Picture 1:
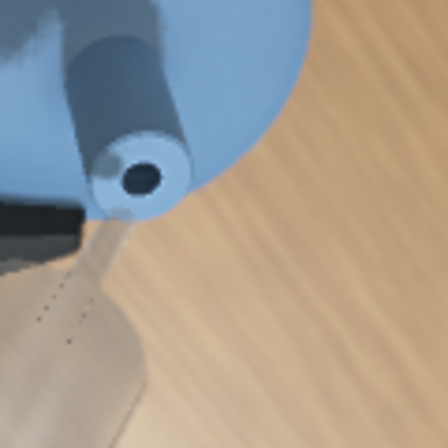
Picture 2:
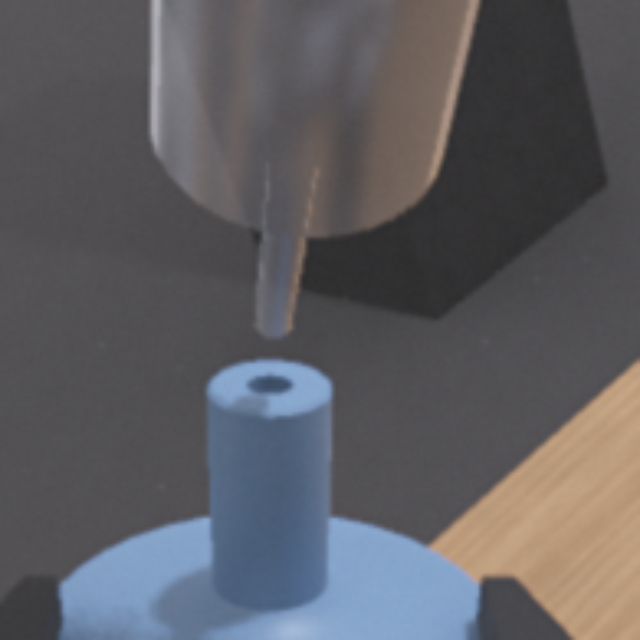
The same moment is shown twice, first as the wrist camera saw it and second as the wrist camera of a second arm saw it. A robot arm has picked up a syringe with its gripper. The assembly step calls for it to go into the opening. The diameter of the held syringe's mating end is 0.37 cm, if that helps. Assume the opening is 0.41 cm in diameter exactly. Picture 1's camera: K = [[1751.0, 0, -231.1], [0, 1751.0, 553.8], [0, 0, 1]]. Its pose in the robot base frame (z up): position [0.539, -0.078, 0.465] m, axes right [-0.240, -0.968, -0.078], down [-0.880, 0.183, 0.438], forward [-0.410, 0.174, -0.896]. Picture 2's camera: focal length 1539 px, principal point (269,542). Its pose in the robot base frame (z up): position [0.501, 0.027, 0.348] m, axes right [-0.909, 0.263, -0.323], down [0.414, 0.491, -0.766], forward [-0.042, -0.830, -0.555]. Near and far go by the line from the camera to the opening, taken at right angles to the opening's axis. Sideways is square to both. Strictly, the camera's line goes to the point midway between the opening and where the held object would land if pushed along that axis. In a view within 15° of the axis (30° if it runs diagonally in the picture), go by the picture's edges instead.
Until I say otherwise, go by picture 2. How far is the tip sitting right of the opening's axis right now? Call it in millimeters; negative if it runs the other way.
+0.2
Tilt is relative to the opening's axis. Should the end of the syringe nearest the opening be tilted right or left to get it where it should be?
right
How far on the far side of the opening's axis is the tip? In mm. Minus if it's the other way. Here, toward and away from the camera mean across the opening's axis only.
-3.0
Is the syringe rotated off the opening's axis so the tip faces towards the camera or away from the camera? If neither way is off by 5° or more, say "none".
away
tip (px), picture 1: (122,219)
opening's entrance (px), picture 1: (141,179)
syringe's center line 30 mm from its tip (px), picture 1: (7,407)
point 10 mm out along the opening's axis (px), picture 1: (157,235)
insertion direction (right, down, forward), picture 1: [-0.01, -0.71, 0.71]
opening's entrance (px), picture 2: (269,384)
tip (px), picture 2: (272,324)
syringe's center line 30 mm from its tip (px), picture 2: (309,34)
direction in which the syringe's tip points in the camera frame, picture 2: [-0.08, 0.52, 0.85]
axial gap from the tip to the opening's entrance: 6.8 mm
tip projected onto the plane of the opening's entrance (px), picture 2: (272,399)
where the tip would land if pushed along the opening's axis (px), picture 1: (112,181)
